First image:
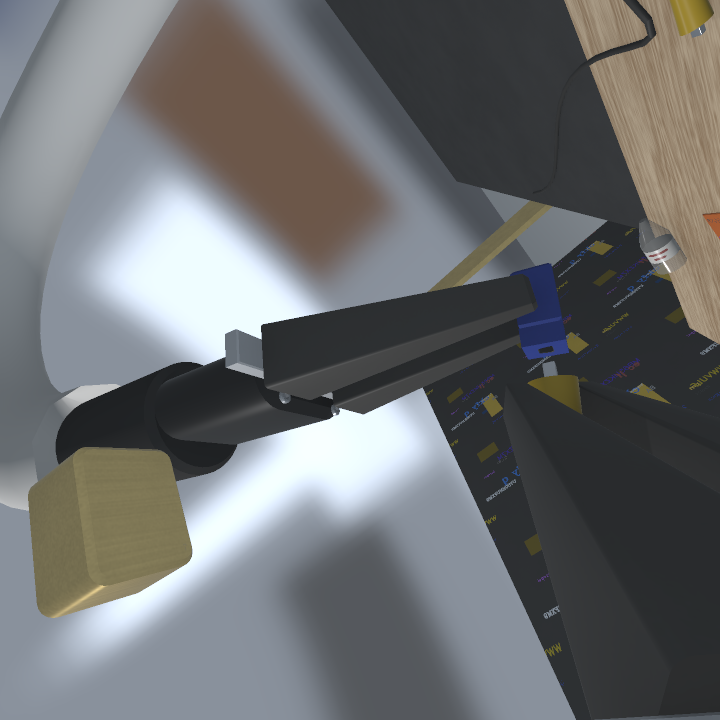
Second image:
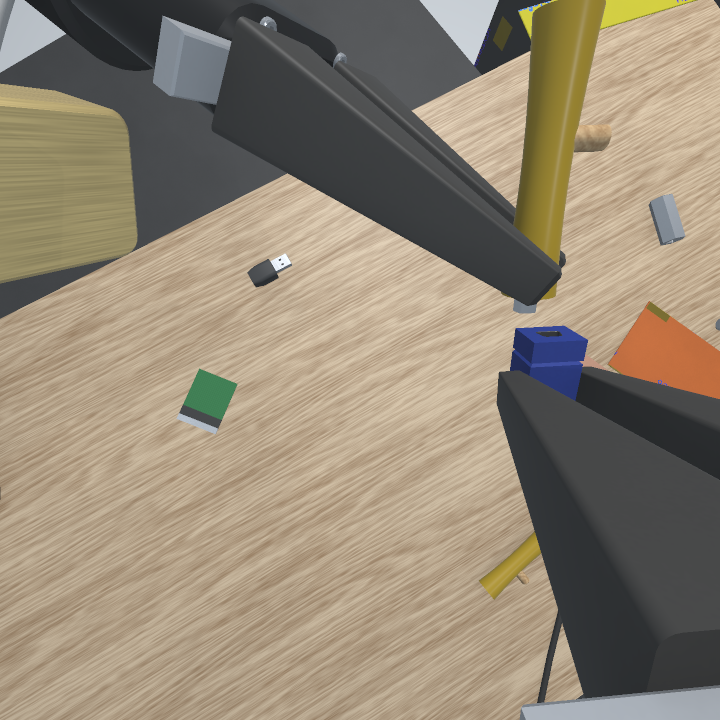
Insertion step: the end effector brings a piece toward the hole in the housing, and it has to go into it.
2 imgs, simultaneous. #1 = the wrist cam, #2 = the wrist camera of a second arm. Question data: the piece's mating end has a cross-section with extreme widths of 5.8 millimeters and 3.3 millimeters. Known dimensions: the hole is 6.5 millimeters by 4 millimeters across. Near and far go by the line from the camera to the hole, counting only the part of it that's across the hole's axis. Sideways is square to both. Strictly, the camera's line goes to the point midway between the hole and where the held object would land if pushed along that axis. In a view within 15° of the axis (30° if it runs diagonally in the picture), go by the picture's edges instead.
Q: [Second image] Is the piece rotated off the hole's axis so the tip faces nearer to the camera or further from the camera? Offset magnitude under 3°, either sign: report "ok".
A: ok
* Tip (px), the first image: (549, 364)
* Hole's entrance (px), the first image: (545, 350)
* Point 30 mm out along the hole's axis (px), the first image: (563, 449)
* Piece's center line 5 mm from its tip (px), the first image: (552, 381)
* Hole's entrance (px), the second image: (550, 333)
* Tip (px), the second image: (525, 311)
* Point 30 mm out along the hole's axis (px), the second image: (569, 218)
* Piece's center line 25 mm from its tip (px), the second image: (539, 213)
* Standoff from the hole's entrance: 7 mm
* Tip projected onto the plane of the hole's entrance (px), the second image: (522, 334)
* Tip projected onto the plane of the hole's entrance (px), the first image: (545, 342)
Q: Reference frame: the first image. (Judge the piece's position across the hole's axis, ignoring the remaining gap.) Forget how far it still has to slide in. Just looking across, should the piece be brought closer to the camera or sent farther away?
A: farther away
